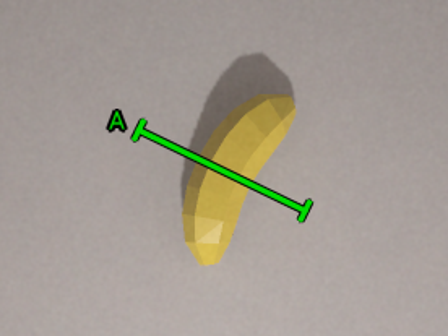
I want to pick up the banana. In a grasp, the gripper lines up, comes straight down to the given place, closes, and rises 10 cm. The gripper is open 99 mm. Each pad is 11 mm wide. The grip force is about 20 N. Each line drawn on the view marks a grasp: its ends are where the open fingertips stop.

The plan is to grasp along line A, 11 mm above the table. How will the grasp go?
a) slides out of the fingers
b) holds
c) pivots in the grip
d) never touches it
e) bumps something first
b
